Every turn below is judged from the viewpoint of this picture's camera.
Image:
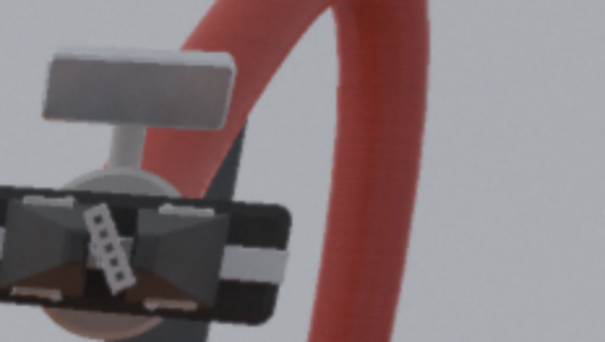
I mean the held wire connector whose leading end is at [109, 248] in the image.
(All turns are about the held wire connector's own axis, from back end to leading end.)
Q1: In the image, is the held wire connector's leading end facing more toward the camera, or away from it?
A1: Toward

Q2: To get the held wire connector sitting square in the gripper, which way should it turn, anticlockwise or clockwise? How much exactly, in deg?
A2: Clockwise, 29.3°
